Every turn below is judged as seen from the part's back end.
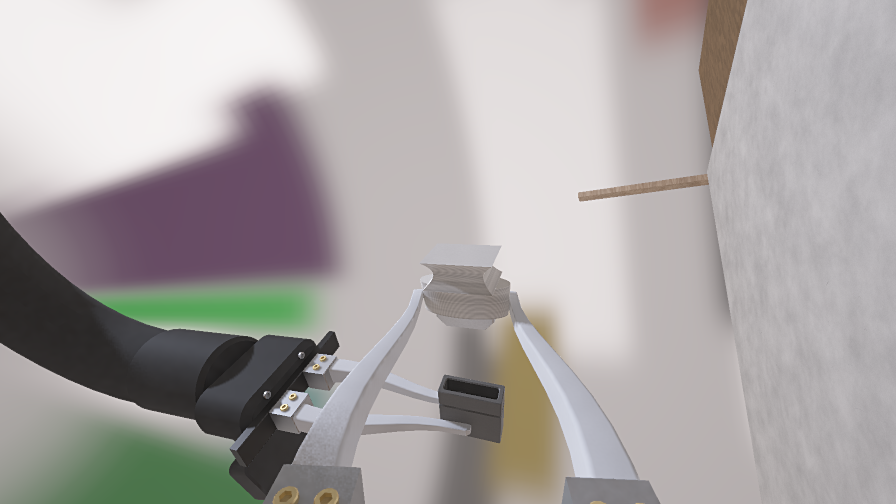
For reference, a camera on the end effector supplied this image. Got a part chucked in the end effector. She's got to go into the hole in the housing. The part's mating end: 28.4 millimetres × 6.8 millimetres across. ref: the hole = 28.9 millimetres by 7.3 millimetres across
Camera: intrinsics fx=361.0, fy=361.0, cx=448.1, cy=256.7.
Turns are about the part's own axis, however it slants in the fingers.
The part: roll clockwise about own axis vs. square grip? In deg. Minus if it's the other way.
+14.5
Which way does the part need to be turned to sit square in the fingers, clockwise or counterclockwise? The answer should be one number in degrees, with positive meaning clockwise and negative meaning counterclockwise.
-14.5
